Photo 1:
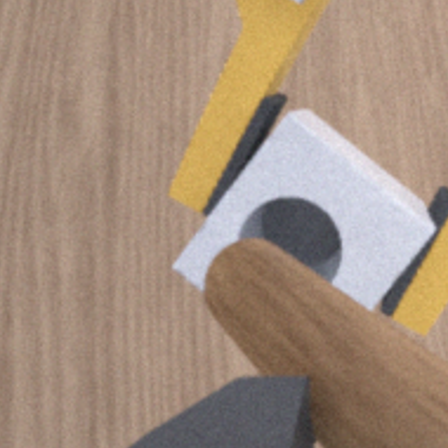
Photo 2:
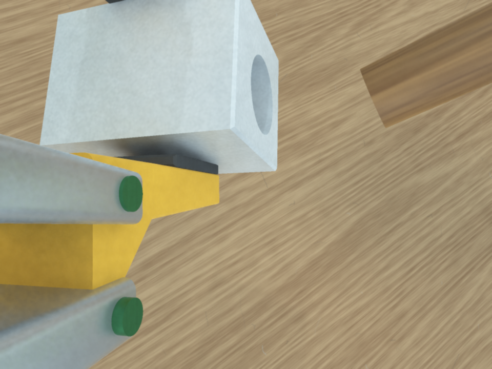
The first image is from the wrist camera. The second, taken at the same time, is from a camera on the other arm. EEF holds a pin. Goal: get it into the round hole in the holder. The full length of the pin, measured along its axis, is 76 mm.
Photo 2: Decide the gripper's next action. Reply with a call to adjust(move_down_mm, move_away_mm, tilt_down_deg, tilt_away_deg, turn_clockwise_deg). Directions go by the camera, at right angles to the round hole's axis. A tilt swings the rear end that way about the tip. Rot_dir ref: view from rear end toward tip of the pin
adjust(-3.1, -2.2, 20, 3, 0)
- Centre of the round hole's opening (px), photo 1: [289, 250]
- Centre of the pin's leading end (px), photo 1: [250, 286]
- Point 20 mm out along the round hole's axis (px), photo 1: [276, 272]
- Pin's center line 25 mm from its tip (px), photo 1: [301, 333]
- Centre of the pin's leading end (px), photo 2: [373, 98]
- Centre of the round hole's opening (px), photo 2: [262, 95]
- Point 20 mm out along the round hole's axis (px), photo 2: [359, 84]
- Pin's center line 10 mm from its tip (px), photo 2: [423, 74]
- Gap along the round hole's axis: 22.5 mm
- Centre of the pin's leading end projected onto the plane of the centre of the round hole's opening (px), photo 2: [266, 109]
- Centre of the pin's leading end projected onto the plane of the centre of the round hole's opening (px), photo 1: [267, 259]

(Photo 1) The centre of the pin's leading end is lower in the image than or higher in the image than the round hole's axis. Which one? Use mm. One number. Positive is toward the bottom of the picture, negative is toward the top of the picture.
+1.3

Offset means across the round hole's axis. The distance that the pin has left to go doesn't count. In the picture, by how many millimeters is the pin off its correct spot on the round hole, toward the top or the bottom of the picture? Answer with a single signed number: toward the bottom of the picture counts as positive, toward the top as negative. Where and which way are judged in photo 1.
+1.3 mm

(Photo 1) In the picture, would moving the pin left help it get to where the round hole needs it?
No
